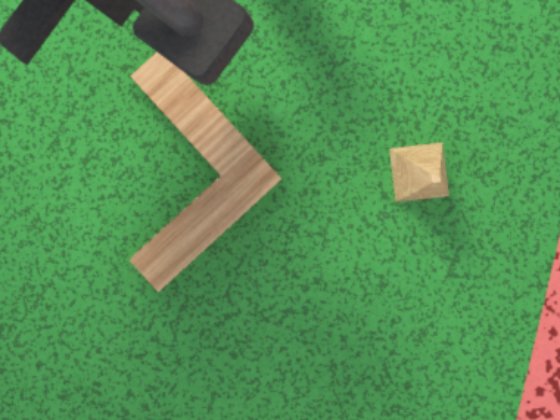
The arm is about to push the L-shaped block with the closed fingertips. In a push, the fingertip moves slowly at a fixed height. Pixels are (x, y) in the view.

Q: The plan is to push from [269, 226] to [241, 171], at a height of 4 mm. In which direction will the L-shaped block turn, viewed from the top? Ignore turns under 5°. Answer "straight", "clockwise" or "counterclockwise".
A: counterclockwise
